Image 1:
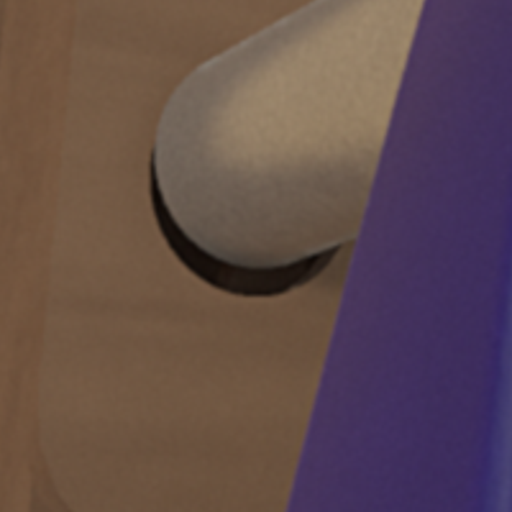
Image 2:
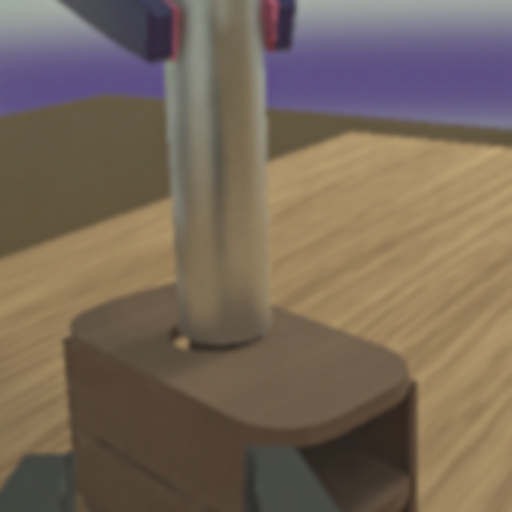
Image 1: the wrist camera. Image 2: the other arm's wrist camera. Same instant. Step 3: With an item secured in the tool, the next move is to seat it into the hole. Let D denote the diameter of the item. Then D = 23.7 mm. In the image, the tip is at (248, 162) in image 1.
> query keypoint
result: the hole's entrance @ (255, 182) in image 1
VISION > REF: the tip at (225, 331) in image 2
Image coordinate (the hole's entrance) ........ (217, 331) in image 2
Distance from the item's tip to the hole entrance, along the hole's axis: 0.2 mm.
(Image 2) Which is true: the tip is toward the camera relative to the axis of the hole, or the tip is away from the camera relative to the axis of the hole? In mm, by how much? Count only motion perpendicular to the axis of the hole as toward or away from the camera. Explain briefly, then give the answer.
Image 2: tip at (225, 331), hole at (217, 331)
Image 1: tip at (248, 162), hole at (255, 182)
Let g be the gap along the axis, d the offset away from image 2's camera, and s the offset to the right in image 2
s ≈ 2.1 mm
In image 2 it looks -0.2 mm out along the axis: 0.92 g + 0.39 d = -0.2
In image 1 it looks 0.2 mm out along the axis: 0.5 g - 0.8 d - 0.33 s = 0.2
Solving: g = 0.2 mm, d = -1.0 mm
Answer: 1.0 mm toward

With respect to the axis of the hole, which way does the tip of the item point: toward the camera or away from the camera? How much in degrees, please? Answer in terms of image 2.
0 degrees

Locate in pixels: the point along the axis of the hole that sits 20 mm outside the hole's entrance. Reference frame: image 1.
(347, 140)

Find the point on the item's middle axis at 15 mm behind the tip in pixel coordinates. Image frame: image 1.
(316, 130)

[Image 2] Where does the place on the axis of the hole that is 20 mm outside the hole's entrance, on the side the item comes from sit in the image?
(213, 257)

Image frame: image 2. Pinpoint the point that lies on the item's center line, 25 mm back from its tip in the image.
(221, 238)

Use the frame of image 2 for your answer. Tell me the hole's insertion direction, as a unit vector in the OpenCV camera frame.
[0.03, 0.97, 0.22]

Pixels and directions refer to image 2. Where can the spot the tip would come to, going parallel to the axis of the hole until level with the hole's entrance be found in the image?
(225, 332)

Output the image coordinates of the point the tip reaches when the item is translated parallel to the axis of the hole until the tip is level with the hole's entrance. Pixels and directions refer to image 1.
(247, 162)
